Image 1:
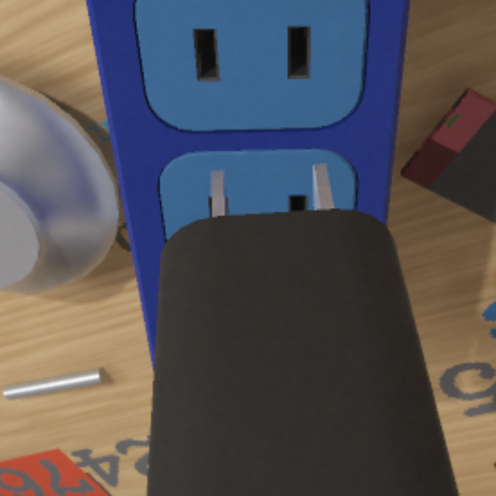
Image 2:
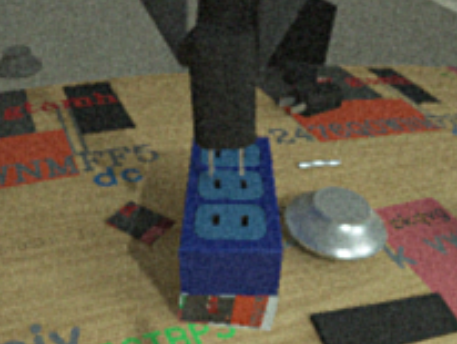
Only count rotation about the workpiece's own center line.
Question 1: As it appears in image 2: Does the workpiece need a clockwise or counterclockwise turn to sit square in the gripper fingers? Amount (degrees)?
1° clockwise
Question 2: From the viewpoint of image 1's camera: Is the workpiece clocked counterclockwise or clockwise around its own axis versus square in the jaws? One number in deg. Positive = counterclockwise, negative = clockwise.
1
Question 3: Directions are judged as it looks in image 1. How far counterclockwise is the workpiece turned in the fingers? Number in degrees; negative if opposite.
1
